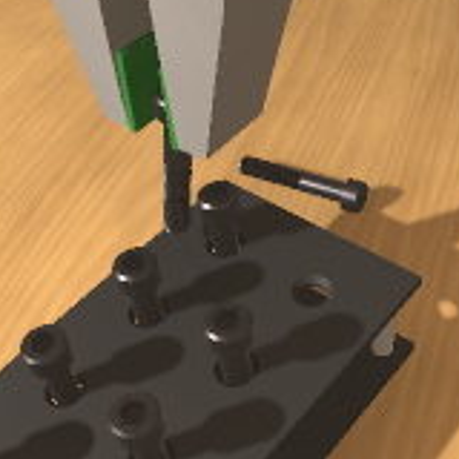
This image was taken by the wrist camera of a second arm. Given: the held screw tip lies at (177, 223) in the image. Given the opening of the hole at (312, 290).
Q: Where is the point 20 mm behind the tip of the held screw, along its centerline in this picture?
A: (177, 159)

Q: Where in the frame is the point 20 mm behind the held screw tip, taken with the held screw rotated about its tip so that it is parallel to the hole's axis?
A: (163, 152)

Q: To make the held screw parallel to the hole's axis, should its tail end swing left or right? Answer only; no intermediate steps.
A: left

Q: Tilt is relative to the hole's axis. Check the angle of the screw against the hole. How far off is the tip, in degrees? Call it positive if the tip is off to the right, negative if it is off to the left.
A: -8°

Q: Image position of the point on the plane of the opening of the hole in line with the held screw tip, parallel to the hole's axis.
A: (180, 240)

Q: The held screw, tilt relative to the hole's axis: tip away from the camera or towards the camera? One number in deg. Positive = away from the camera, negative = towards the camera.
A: 7

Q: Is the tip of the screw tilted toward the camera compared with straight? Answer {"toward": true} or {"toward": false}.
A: {"toward": false}

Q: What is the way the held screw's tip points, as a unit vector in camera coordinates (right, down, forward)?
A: [-0.23, 0.61, 0.76]

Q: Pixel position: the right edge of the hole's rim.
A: (327, 288)

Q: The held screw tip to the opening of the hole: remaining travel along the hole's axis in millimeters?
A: 5 mm

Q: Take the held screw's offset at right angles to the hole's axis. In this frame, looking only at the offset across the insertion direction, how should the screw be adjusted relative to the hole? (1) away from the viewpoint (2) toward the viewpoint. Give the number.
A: 2

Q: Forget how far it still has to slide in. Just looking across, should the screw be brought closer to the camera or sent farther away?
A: closer
